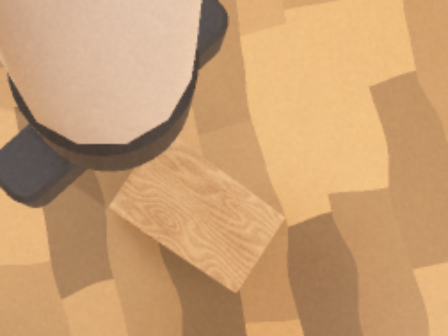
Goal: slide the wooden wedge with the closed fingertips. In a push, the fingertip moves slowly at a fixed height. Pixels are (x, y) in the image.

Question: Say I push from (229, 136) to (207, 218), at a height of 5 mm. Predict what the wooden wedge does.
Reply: It slides, and turns clockwise by about 25° (seen from above).

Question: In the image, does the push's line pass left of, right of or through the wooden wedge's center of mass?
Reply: Right of it

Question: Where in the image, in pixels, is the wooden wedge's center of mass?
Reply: (181, 202)

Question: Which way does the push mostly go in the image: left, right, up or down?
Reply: down
